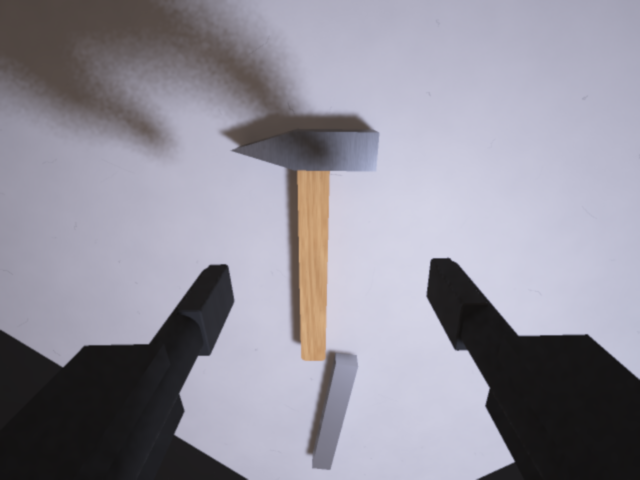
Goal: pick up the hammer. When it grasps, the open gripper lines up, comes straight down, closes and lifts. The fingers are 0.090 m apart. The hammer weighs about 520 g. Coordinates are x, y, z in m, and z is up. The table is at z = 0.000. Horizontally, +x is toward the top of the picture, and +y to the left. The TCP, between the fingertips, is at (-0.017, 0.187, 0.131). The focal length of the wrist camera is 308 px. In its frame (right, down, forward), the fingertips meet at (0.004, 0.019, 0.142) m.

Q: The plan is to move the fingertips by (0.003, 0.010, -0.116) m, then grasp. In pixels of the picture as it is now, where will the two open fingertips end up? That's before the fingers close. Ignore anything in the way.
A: (258, 204) and (371, 200)

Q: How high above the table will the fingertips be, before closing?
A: 0.015 m

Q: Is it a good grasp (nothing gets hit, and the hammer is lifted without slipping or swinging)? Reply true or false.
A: true
